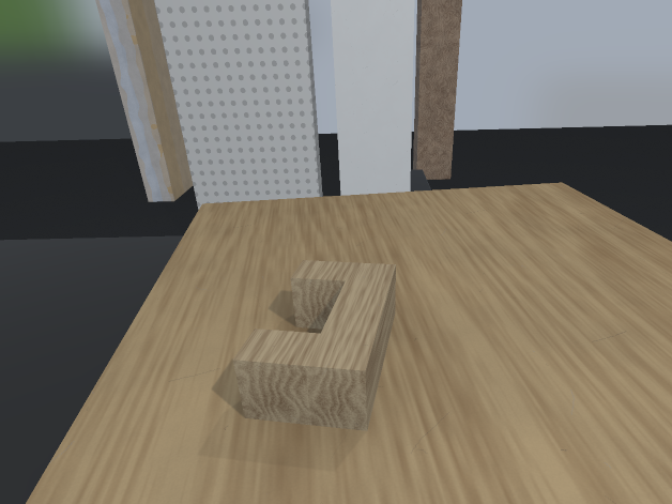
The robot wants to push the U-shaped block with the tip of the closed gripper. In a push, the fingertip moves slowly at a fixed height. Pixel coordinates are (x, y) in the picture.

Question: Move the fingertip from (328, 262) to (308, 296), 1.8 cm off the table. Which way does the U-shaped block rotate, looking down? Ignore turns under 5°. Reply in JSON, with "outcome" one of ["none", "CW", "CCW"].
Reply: {"outcome": "CCW"}
